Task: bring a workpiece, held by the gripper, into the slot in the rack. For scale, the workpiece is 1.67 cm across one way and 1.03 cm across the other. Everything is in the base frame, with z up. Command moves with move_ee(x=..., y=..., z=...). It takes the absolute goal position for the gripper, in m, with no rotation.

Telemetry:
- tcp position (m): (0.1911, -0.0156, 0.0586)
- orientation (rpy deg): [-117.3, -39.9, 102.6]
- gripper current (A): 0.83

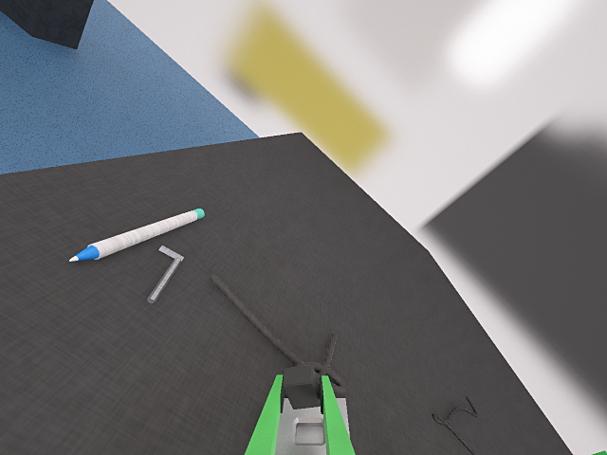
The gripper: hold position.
move_ee(x=0.1911, y=-0.0156, z=0.0586)
